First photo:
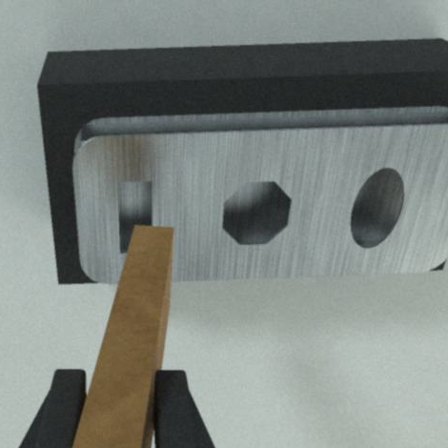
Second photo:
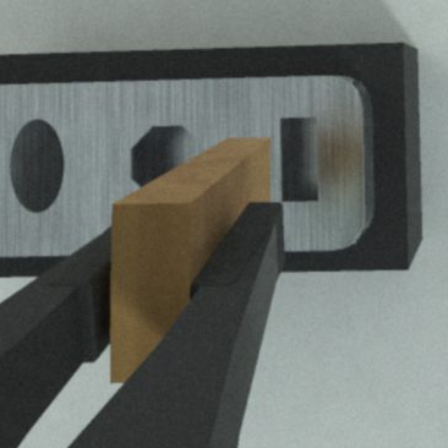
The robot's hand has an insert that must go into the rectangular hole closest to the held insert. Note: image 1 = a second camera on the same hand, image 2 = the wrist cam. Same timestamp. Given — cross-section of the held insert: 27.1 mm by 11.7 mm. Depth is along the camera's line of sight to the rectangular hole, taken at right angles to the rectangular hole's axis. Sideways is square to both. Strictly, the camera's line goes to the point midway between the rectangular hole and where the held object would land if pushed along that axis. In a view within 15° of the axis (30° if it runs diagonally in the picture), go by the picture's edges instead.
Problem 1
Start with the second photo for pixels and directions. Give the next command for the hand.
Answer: Tilt the insert's rear end 5.2° up in the image and 7.6° away from the camera, pivoting on its leading end. Move the insert 2 mm up in the image and 4 mm towards the camera. Then push it straight in.
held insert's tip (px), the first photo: [153, 267]
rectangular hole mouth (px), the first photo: [135, 218]
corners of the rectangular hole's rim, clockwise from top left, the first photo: [117, 182], [152, 181], [152, 252], [119, 253]
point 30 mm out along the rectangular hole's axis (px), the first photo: [139, 257]
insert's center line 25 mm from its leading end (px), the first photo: [145, 309]
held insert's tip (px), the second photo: [248, 186]
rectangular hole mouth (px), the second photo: [299, 159]
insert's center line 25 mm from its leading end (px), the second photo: [233, 203]
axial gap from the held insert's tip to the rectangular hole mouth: 43 mm
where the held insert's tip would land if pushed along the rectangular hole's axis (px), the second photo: [288, 169]
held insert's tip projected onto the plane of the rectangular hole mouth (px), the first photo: [145, 210]

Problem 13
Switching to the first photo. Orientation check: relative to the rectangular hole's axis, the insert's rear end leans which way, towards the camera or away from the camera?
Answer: towards

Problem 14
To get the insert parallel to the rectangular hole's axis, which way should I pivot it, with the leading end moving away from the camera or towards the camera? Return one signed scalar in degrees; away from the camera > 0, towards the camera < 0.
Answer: -3.1
